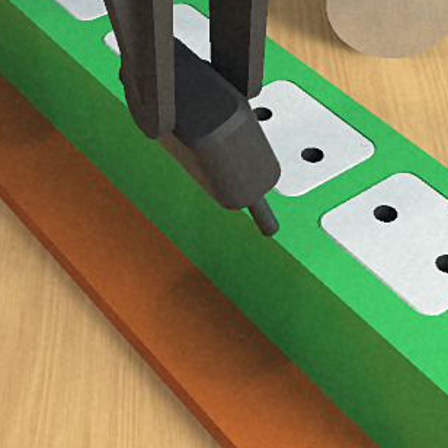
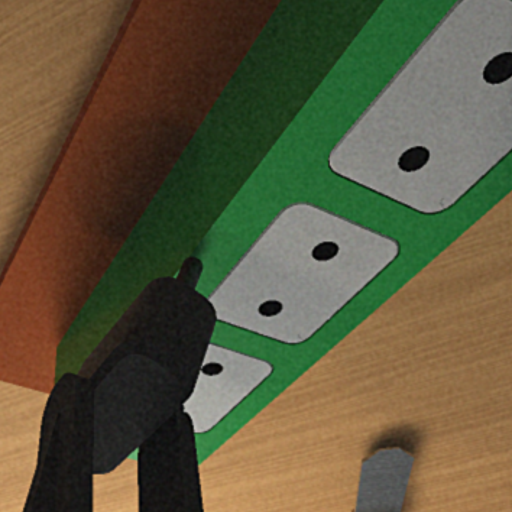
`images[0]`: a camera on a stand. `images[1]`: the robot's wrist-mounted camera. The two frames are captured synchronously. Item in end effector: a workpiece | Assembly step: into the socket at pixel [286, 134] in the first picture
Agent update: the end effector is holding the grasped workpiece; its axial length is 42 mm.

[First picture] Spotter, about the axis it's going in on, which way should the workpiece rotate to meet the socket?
Counterclockwise
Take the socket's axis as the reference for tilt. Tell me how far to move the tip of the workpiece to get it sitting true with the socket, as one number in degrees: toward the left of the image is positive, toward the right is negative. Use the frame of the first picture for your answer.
18.9°
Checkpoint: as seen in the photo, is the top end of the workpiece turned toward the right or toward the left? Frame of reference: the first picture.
left
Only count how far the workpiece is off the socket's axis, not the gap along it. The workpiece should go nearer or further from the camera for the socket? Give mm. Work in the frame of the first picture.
Further, 26.3 mm.
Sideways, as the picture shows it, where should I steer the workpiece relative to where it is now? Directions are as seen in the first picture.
Further right
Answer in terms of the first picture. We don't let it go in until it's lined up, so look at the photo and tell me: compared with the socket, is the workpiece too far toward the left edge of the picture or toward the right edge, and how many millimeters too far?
Toward the left edge, 8.6 mm
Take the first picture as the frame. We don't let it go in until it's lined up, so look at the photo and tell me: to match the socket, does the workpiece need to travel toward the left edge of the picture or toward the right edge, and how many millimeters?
Toward the right edge, 8.6 mm
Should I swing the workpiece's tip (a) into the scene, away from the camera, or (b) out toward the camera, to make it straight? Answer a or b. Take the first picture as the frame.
b
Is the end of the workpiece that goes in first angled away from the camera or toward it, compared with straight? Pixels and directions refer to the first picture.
away
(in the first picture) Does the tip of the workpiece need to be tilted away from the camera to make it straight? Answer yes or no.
no
